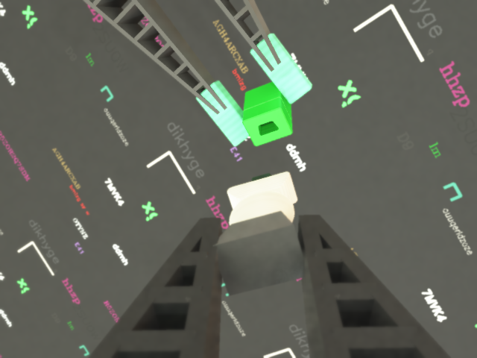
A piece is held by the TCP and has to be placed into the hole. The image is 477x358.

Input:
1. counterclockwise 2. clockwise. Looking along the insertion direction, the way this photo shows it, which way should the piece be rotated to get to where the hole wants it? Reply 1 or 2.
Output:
1

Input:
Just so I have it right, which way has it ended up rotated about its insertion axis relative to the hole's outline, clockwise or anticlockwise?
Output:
Clockwise

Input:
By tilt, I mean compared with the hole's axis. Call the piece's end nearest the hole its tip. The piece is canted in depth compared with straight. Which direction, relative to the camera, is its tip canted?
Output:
Away from the camera

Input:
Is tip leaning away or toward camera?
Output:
away

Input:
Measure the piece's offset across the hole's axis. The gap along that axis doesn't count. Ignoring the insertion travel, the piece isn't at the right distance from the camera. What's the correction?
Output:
Move it farther from the camera.

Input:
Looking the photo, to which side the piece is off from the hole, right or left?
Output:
Left

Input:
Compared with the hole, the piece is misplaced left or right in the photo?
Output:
Left
